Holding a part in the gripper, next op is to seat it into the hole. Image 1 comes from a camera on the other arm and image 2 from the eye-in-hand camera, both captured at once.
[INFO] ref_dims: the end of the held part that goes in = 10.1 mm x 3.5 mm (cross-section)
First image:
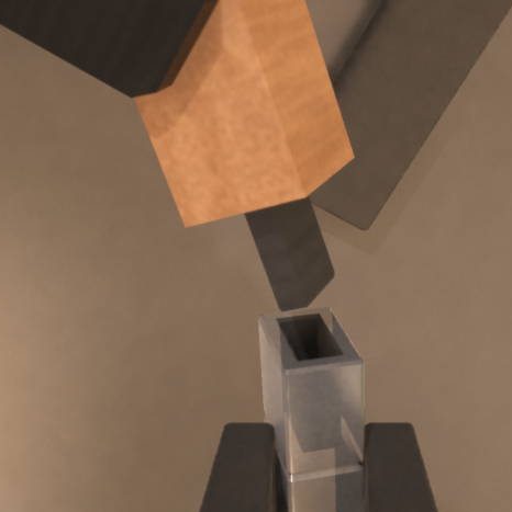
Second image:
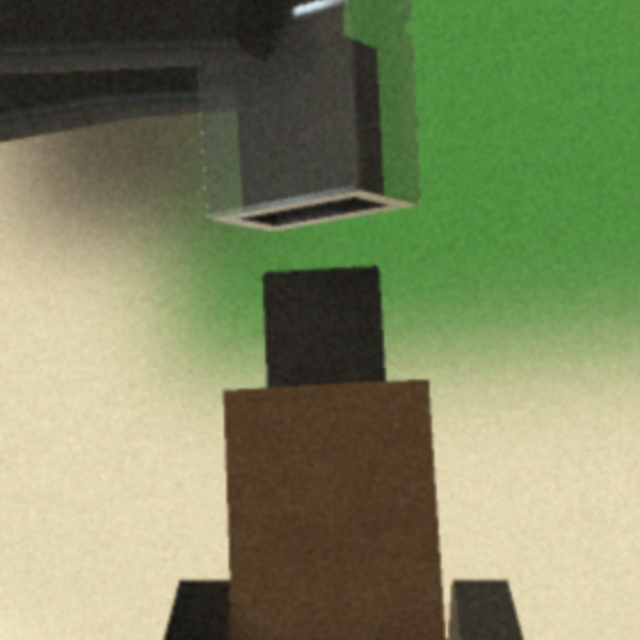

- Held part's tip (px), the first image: (309, 293)
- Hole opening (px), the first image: (308, 336)
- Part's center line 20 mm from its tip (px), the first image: (252, 132)
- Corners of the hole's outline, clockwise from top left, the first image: (279, 319), (316, 314), (339, 354), (298, 359)
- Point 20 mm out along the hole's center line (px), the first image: (303, 177)
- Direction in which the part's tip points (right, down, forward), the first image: [0.31, 0.89, 0.34]
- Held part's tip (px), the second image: (321, 277)
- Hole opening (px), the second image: (313, 212)
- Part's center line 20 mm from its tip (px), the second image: (332, 497)
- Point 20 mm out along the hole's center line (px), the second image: (326, 445)
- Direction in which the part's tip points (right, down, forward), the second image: [-0.05, -0.98, 0.21]
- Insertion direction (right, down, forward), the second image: [-0.05, -0.99, -0.10]
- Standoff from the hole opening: 5.5 mm
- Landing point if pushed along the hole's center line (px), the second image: (317, 212)
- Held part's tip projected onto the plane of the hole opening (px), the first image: (310, 334)
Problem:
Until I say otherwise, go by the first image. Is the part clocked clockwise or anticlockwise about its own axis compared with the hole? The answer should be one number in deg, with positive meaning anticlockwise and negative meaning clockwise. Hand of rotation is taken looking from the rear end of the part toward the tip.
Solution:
-34
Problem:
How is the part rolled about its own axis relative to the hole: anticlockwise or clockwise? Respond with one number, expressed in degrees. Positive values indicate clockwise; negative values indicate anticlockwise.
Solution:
34
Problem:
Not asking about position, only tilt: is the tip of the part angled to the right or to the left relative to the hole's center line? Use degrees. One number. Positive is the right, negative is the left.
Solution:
17
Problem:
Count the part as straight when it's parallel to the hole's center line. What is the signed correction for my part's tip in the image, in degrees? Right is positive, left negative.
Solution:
-17°
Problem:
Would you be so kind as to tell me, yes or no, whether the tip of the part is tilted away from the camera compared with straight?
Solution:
No
